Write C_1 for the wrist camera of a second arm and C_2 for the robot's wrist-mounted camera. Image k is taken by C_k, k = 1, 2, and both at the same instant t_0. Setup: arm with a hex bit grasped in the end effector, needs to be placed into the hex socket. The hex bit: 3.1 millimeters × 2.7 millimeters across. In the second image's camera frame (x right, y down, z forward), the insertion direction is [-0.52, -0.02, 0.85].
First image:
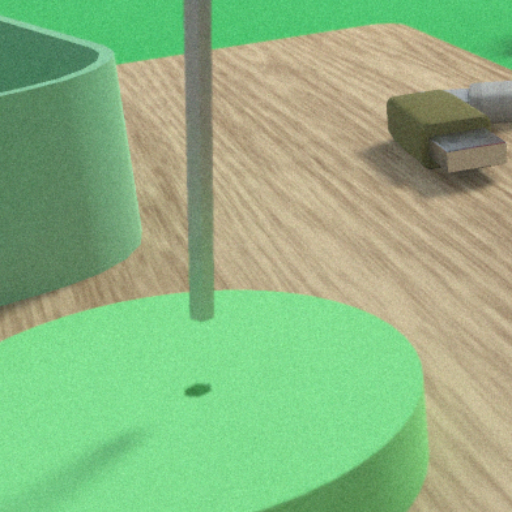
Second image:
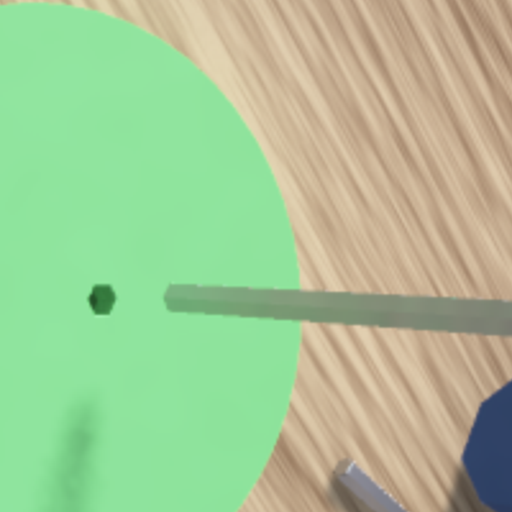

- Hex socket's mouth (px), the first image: (197, 389)
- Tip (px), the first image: (201, 316)
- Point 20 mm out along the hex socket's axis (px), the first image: (173, 230)
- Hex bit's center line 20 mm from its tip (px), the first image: (199, 154)
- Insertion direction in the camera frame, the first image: [0.10, 0.93, 0.36]
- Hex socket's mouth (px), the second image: (102, 300)
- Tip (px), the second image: (172, 297)
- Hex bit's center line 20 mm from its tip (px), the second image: (337, 307)
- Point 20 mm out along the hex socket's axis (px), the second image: (222, 295)
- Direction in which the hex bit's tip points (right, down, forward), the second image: [-0.65, -0.08, 0.76]
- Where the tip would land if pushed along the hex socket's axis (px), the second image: (118, 299)
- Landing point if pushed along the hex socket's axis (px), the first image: (212, 390)
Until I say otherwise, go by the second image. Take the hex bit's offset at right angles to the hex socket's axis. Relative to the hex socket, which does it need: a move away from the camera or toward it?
toward
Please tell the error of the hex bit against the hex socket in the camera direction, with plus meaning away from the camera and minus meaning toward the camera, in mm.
+2.0 mm
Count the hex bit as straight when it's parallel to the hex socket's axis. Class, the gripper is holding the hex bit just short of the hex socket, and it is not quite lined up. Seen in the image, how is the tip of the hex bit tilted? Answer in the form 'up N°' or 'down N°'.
up 4°
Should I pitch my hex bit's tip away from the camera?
Yes.
